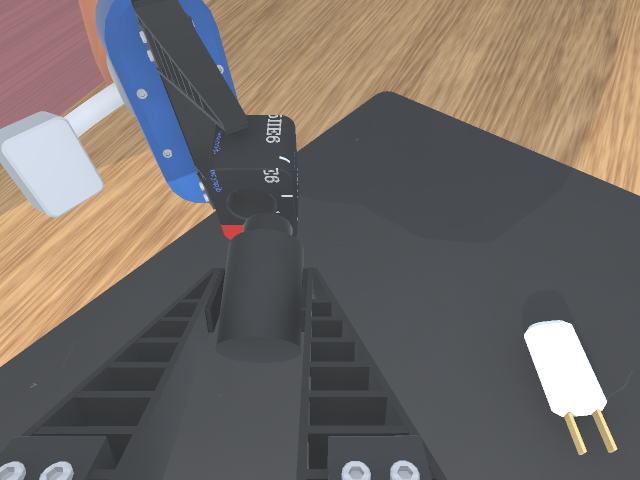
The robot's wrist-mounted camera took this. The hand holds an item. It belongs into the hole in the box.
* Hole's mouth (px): (251, 205)
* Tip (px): (268, 226)
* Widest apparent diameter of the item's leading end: 47 px
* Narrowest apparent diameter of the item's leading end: 26 px
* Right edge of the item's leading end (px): (291, 229)
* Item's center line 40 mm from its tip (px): (260, 332)
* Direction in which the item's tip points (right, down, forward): [-0.01, -0.85, 0.53]
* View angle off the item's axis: 56°
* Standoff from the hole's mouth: 0.009 m
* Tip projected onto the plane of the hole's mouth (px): (269, 208)

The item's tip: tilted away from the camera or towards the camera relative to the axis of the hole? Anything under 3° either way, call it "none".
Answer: none

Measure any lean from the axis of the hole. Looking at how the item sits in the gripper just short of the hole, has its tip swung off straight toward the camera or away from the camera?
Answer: Its tip has swung 2° toward the camera.

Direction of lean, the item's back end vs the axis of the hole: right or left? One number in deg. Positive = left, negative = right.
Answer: -1
